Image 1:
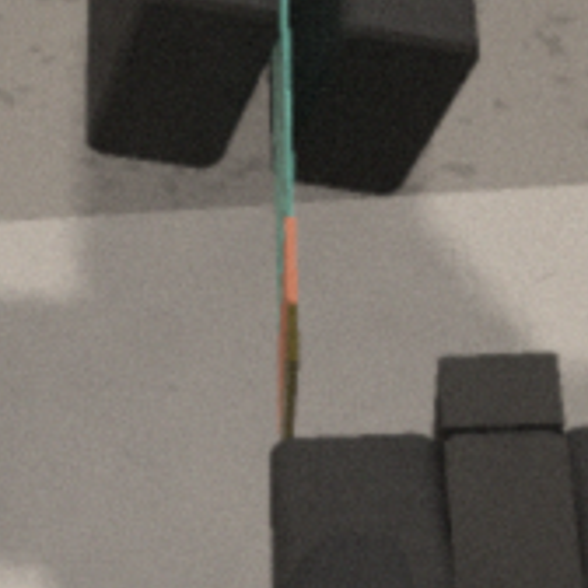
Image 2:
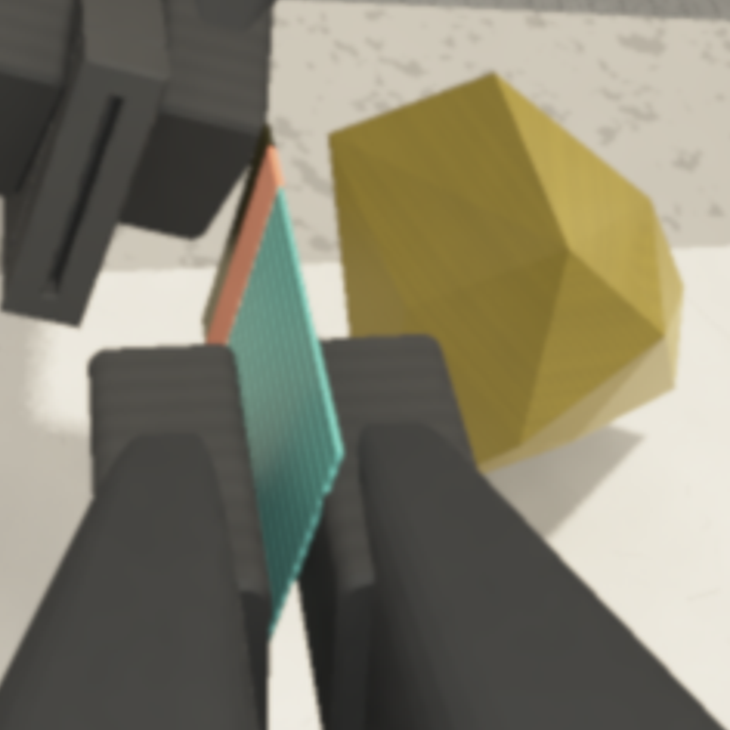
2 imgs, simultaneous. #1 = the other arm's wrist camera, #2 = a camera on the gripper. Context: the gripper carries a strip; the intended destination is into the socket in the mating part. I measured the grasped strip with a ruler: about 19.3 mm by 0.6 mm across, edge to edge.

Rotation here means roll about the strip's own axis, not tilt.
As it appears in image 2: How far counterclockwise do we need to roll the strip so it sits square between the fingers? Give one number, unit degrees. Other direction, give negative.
15
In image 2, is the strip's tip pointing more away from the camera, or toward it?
Away
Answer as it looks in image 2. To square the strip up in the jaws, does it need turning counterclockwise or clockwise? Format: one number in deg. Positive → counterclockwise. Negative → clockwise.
15
